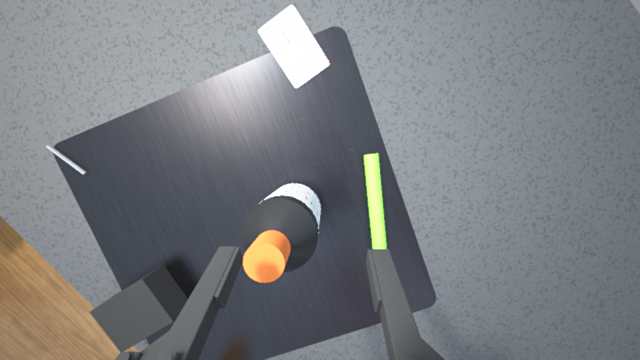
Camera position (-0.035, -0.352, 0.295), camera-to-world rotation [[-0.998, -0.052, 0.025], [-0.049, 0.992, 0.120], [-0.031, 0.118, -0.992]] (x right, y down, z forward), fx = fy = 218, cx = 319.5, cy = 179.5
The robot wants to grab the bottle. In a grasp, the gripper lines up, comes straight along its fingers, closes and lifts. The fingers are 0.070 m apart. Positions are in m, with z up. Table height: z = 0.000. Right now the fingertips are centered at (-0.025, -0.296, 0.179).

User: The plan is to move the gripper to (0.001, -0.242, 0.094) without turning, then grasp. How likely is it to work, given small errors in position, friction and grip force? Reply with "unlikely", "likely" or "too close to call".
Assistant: unlikely

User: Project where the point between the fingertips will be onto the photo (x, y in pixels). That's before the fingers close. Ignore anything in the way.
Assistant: (284, 265)

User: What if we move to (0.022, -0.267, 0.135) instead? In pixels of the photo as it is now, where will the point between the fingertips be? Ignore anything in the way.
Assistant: (248, 259)

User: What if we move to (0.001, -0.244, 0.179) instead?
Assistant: (255, 335)

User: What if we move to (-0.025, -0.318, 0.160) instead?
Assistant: (308, 208)

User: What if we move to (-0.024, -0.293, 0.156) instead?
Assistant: (305, 242)

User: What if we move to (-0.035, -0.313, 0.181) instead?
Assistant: (322, 228)

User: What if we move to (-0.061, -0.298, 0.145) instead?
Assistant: (358, 233)

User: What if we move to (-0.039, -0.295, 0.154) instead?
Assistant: (328, 239)
